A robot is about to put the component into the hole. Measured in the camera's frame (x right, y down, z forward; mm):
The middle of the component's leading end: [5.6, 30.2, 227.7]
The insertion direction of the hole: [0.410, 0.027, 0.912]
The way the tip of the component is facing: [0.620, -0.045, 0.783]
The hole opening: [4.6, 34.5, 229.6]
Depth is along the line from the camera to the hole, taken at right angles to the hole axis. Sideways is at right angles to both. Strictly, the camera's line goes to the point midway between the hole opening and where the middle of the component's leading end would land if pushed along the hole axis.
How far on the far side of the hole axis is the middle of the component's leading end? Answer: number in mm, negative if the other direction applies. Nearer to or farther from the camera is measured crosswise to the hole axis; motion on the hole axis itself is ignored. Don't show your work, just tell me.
-2.8
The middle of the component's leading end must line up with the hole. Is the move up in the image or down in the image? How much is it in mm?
3.6 mm down
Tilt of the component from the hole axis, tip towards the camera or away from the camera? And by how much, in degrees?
14.7° towards
